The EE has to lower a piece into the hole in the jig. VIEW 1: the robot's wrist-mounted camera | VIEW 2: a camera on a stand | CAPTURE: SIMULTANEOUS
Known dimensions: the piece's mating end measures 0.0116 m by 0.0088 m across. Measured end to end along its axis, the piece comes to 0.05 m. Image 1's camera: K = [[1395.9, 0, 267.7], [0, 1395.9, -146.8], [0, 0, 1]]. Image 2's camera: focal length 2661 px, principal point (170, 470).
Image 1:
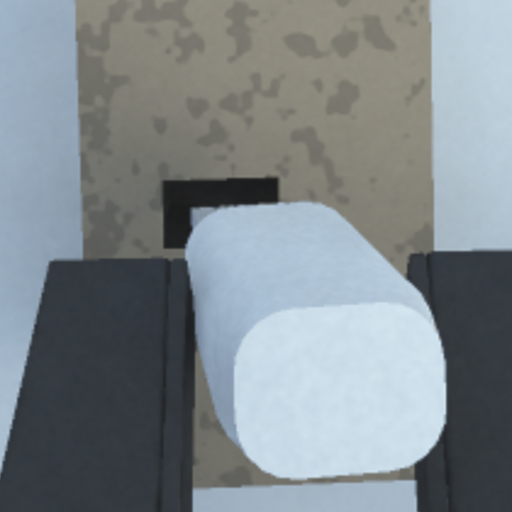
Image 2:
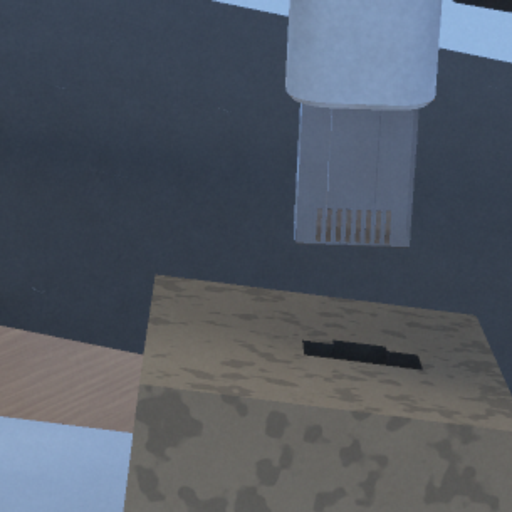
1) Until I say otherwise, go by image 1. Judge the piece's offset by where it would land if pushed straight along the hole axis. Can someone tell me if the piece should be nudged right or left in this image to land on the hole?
It should be nudged left.
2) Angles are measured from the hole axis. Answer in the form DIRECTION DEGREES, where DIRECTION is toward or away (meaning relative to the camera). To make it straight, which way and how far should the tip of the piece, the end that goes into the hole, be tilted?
toward 9
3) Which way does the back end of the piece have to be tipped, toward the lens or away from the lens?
Away from the lens
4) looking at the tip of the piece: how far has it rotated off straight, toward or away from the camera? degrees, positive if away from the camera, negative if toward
+9°
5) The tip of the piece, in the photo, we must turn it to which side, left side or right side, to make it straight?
right
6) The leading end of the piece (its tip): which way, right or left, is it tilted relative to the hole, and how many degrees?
Left, 5°
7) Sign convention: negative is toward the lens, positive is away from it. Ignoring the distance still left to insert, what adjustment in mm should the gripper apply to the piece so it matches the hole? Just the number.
1.4
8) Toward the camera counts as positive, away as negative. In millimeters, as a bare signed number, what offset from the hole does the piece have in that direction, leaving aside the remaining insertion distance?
1.4
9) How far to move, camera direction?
1.4 mm away from the camera.
